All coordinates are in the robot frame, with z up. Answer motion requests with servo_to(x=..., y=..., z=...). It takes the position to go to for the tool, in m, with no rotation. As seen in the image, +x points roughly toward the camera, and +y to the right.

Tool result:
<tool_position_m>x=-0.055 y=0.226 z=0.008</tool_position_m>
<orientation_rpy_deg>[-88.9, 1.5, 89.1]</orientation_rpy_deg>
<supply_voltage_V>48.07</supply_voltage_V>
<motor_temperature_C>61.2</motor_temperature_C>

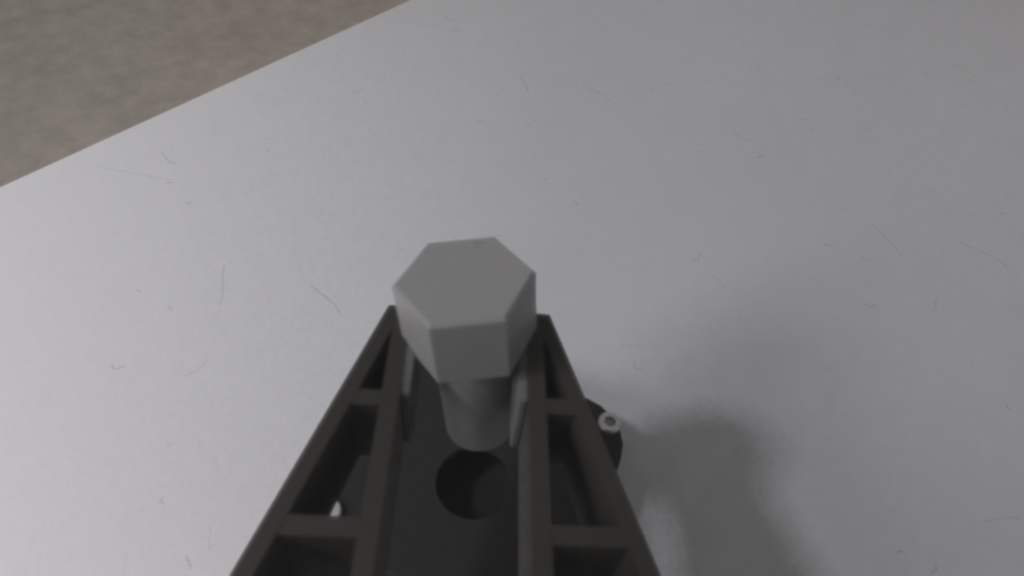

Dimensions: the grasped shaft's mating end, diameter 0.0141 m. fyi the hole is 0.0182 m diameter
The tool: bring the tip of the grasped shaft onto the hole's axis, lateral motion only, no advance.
servo_to(x=-0.054, y=0.225, z=0.008)
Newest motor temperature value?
61.2 C
